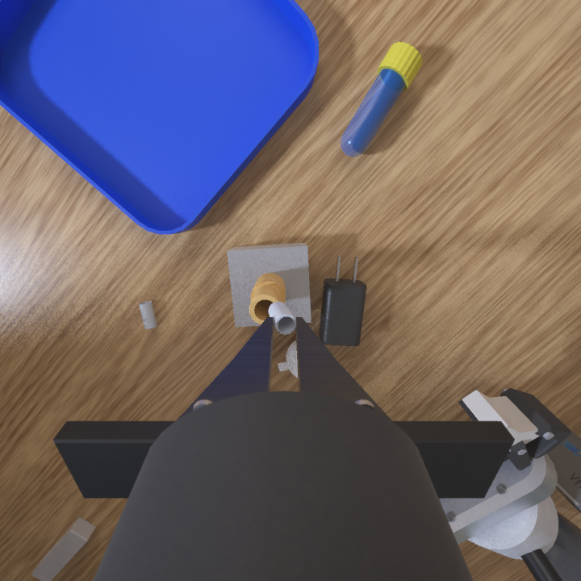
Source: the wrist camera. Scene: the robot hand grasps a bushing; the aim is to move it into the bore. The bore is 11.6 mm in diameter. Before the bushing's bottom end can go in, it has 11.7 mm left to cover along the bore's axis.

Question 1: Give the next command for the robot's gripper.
Tilt the bushing's rear end 11° left, pivoting on its tip. Shift the bushing 6.3 mm left and 4.4 mm away from the camera. Then guide it straight in.

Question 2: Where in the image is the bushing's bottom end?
(277, 310)

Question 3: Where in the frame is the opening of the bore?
(265, 310)

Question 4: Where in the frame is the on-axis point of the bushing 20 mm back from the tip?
(286, 324)

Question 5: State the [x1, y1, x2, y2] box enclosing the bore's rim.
[254, 299, 276, 320]

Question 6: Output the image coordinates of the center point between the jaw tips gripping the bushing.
(284, 323)

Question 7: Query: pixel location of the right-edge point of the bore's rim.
(276, 311)

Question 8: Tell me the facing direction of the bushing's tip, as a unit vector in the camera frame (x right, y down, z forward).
[-0.19, -0.23, 0.95]

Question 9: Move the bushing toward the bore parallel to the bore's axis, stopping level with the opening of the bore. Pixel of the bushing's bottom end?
(278, 304)

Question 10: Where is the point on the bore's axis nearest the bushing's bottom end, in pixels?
(263, 317)

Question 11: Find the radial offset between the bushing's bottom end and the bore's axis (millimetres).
7.6 mm
